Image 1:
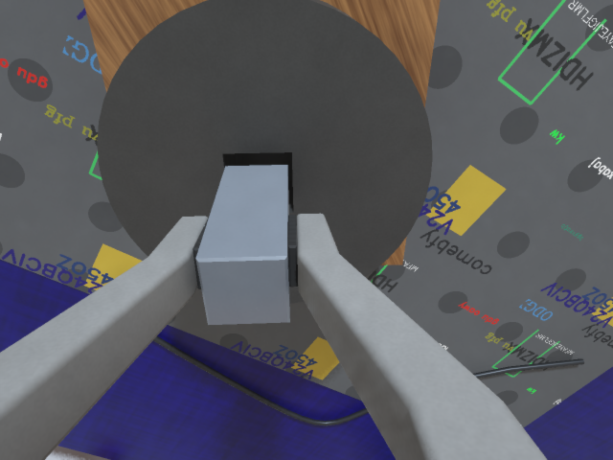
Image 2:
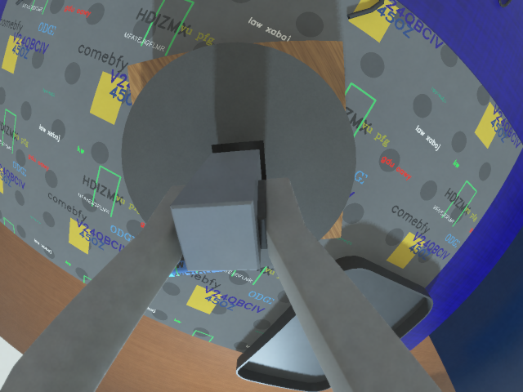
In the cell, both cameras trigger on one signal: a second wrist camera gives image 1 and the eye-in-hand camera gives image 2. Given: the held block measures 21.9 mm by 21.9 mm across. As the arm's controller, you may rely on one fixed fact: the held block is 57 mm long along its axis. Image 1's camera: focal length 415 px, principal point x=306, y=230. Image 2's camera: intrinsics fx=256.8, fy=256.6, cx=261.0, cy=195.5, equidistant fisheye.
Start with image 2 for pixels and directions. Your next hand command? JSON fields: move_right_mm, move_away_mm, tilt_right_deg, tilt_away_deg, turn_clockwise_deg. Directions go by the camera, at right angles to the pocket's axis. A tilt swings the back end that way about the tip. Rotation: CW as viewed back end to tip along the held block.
{"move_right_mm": 0.0, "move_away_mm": -0.6, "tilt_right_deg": 0, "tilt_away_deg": 0, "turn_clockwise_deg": 0}
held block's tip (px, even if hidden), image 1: x=258, y=192
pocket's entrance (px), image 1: x=259, y=184
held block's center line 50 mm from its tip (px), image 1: x=247, y=277
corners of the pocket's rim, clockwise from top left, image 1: x=222, y=153, x=291, y=152, x=293, y=212, x=229, y=214
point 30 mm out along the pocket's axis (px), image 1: x=253, y=224
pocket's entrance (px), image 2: x=239, y=167
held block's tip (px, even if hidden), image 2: x=237, y=173
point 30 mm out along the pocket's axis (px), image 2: x=232, y=190
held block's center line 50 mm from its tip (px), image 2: x=220, y=228
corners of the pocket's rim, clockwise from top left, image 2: x=211, y=144, x=263, y=140, x=267, y=189, x=218, y=192
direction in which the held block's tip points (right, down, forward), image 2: [0.02, -0.40, 0.92]
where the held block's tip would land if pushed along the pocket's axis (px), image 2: x=239, y=168
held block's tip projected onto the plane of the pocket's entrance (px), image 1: x=260, y=183
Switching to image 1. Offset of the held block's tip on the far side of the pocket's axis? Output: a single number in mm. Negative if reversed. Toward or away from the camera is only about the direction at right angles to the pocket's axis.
-0.6
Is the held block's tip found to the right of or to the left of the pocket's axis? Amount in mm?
right, 0.1 mm
